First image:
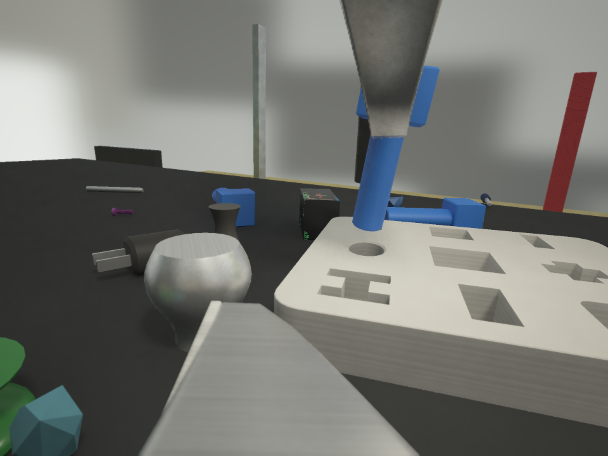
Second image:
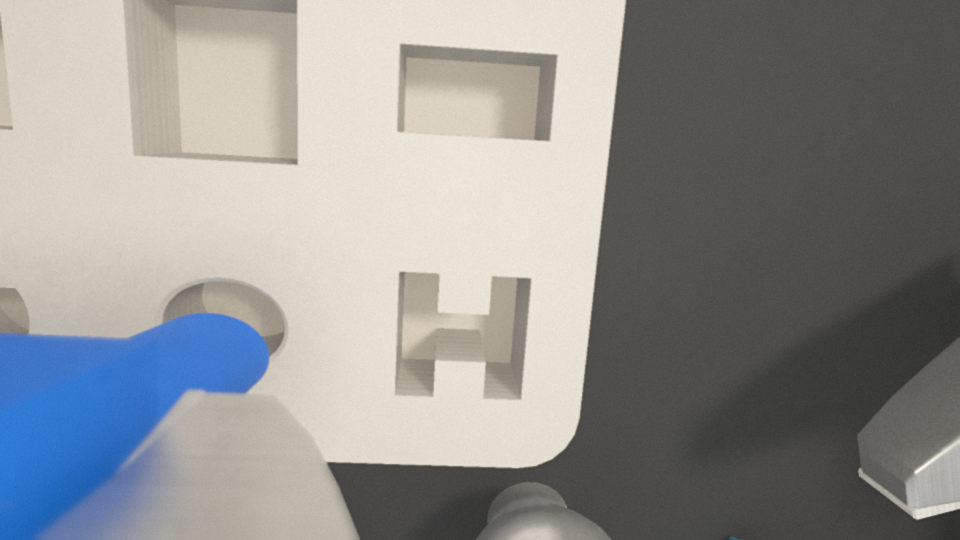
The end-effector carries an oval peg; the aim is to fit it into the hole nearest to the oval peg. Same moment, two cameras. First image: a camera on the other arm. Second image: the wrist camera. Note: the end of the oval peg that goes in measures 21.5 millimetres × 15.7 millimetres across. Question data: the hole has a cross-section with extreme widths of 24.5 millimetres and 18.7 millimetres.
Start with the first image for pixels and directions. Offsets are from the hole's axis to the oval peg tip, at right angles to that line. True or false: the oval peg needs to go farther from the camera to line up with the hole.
True

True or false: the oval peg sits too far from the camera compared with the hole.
False

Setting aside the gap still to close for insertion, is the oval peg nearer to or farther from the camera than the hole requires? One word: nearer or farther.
nearer

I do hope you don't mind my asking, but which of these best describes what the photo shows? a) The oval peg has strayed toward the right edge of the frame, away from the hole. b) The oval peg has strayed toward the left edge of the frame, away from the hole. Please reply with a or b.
b

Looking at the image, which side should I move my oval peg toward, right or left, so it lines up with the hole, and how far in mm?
Right, 0.9 mm

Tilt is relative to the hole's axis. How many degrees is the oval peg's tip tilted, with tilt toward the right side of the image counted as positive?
-7°
